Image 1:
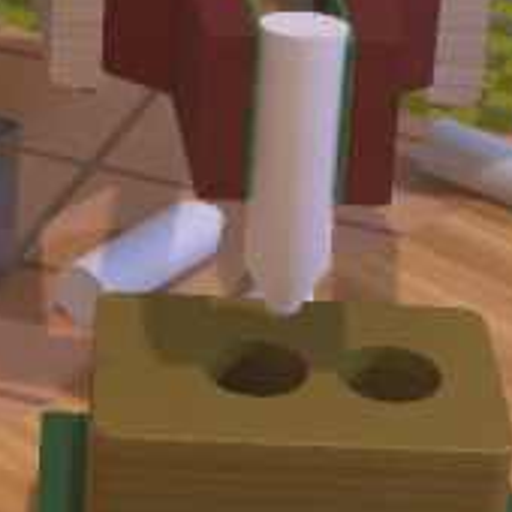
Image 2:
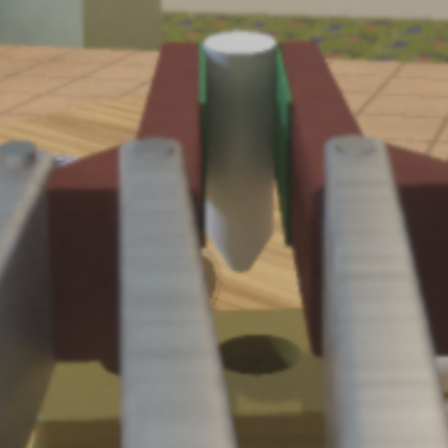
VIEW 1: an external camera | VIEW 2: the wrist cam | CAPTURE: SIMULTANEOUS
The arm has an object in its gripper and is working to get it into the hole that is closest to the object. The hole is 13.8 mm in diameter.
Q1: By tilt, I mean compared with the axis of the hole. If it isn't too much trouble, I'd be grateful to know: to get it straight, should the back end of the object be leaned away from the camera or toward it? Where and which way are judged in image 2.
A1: Away
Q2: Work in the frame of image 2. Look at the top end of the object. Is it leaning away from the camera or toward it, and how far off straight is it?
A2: Toward the camera, 7 degrees
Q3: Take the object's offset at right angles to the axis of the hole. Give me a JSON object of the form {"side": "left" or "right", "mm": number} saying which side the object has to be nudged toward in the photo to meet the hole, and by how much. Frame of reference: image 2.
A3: {"side": "right", "mm": 2.3}
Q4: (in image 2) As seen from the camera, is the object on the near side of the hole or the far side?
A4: far
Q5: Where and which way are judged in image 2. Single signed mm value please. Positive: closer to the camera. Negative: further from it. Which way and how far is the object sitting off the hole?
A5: -4.9
